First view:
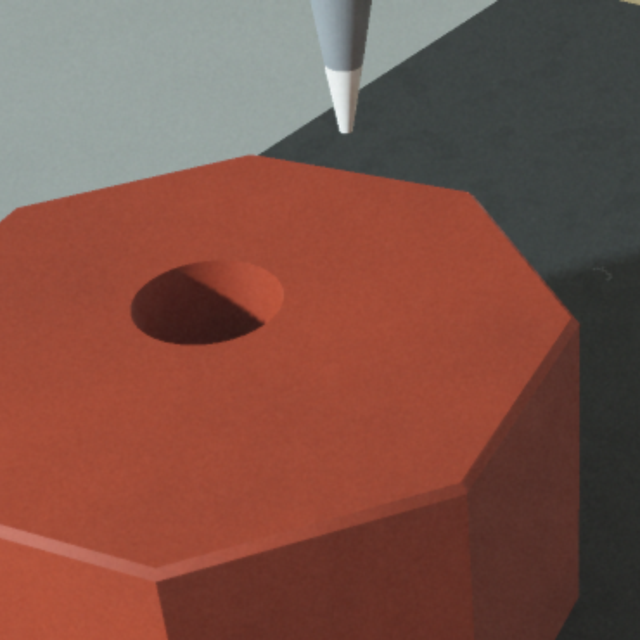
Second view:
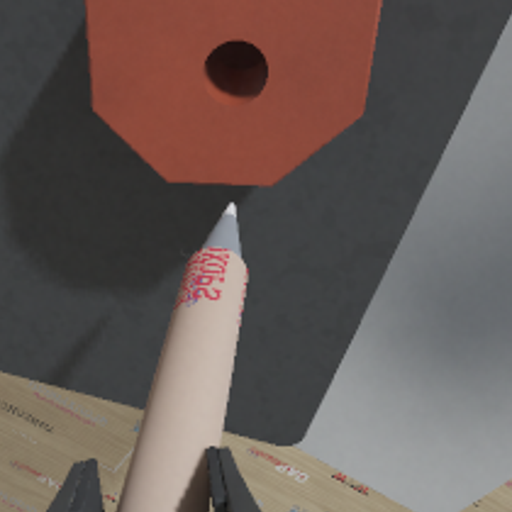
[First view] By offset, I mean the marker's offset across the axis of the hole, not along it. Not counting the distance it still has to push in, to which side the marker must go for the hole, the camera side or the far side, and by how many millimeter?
To the camera side, 36.1 mm.
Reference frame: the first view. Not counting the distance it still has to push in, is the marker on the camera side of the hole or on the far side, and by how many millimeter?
On the far side, 36.1 mm.
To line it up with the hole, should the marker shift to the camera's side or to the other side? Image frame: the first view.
the camera's side
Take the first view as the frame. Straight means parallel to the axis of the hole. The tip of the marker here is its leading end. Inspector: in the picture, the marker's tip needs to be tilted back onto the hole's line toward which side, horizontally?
Right
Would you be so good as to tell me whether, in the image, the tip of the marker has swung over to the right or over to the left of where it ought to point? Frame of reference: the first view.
It has swung 3° over to the left.
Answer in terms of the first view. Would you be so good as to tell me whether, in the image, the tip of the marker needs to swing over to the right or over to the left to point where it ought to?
It needs to swing 3° over to the right.
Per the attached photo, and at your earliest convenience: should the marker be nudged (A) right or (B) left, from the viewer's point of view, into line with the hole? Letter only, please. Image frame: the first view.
B
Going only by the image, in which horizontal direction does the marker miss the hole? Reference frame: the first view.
Rightward
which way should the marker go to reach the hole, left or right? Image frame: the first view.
left
